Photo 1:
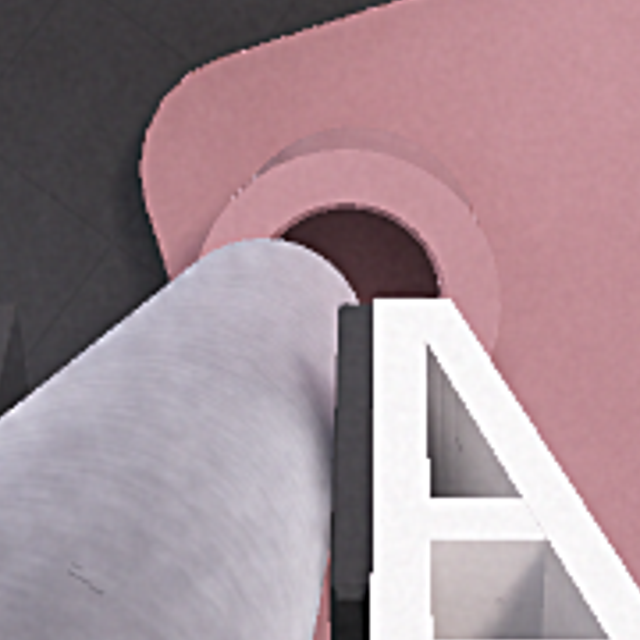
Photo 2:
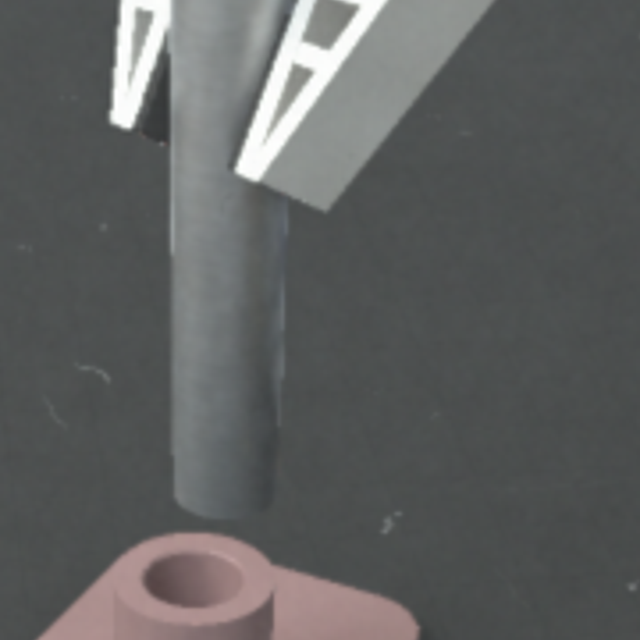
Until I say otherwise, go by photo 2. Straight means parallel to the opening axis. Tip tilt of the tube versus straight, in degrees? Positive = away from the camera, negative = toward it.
+2°
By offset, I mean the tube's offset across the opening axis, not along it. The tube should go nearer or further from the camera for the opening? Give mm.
Further, 3.8 mm.
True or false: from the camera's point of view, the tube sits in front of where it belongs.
True
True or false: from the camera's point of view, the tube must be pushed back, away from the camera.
True
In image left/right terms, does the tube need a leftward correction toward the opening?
Yes
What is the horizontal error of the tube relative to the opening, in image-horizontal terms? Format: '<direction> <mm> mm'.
right 4.6 mm
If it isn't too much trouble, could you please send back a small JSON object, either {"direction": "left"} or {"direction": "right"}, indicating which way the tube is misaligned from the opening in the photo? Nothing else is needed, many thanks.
{"direction": "right"}
